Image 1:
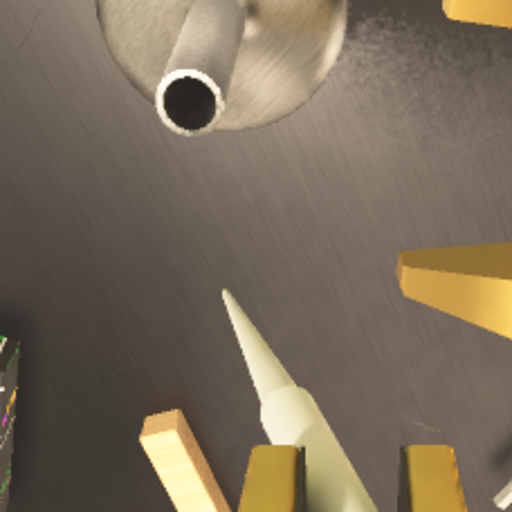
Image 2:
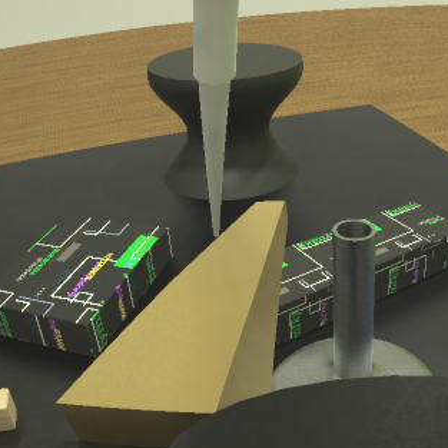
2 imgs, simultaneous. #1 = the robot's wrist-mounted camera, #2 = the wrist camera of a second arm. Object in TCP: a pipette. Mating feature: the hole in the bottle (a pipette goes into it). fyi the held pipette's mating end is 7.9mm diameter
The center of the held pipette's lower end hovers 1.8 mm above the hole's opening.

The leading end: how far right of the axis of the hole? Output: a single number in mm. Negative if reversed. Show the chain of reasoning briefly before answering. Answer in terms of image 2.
Leading end at (216, 234), hole at (354, 229)
Gap along the axis ≈ 1.8 mm
Pushed straight in, it lands at (217, 240)
Its miss has a component of 138.2 px left
Scale that way ≈ 3.35 px/mm
Offset = 138.2 / 3.35 = 41.3 mm
So: -41.3

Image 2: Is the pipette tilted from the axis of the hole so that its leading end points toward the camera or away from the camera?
Away

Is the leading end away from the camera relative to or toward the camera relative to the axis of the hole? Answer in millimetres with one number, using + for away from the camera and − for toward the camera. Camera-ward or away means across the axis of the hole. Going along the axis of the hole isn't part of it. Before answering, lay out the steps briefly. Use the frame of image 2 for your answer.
Image 2: leading end at (216, 234), hole at (354, 229)
Image 1: leading end at (225, 292), hole at (189, 103)
Let g be the gap along the axis, d the offset away from image 2's camera, and s the offset to the right in image 2
s ≈ -41.3 mm
In image 2 it looks -2.3 mm out along the axis: 0.87 g + 0.48 d + 0.06 s = -2.3
In image 1 it looks 19.9 mm across the axis (right is positive): -0.91 d - 0.42 s = 19.9
Solving: g = 1.8 mm, d = -2.8 mm
So: -2.8

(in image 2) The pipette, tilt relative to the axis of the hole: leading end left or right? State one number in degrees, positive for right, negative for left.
-5
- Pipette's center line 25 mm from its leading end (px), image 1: (250, 339)
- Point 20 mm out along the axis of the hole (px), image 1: (176, 142)
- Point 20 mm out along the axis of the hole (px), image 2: (355, 169)
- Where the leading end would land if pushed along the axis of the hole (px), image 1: (225, 288)
